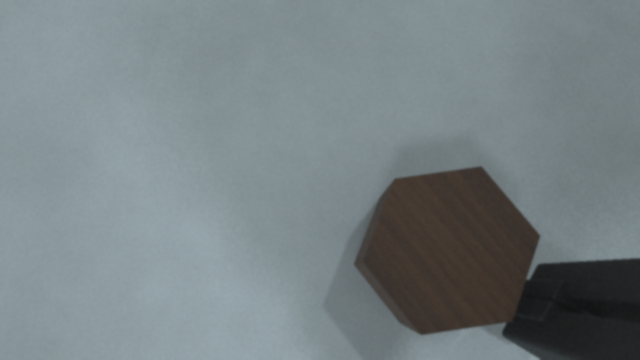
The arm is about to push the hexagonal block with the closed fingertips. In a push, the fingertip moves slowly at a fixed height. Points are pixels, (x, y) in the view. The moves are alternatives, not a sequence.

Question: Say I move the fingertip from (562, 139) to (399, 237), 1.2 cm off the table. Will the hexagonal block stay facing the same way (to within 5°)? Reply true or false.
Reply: false

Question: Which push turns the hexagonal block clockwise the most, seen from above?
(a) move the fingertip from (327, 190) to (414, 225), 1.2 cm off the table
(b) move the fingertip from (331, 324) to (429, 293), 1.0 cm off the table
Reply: (a)

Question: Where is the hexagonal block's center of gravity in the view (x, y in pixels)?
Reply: (437, 251)

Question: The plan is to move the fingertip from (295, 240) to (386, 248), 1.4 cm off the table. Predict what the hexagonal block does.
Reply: It slides along with almost no turn.
